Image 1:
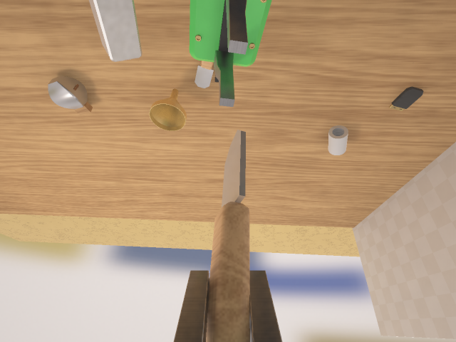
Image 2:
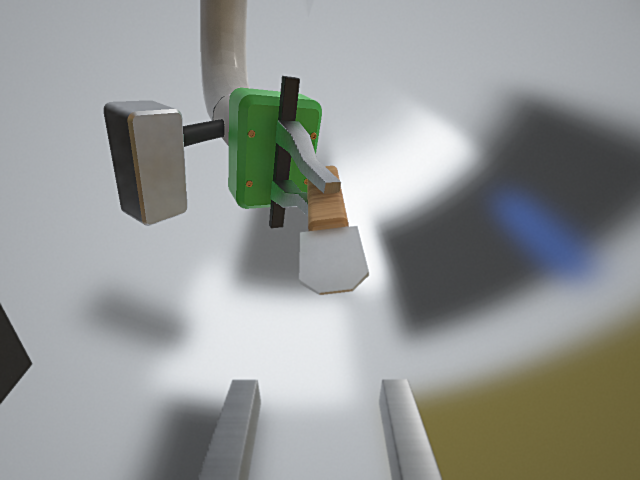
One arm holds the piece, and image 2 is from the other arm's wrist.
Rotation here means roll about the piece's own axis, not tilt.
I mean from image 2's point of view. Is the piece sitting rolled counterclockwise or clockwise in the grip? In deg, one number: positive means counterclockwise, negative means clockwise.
16

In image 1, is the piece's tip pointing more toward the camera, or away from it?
Away

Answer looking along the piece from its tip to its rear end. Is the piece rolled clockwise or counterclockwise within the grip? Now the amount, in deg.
Counterclockwise, 16°

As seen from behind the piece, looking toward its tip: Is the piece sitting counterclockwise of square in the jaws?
No

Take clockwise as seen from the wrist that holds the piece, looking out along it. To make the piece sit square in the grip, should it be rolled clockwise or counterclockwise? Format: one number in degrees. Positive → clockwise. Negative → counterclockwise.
-16
